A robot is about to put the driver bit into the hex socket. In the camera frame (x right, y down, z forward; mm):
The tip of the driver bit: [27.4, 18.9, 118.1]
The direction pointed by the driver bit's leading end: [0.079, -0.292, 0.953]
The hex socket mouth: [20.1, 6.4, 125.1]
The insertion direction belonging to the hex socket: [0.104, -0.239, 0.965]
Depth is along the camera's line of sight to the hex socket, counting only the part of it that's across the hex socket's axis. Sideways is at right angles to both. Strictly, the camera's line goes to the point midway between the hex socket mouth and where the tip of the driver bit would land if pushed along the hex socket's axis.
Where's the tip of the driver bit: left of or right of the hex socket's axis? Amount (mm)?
Right, 5 mm
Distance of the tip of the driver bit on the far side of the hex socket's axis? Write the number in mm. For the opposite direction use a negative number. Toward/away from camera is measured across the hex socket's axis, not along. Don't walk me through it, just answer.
12
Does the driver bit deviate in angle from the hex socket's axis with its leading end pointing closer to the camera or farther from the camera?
Closer
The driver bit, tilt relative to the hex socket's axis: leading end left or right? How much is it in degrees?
Left, 0.6°
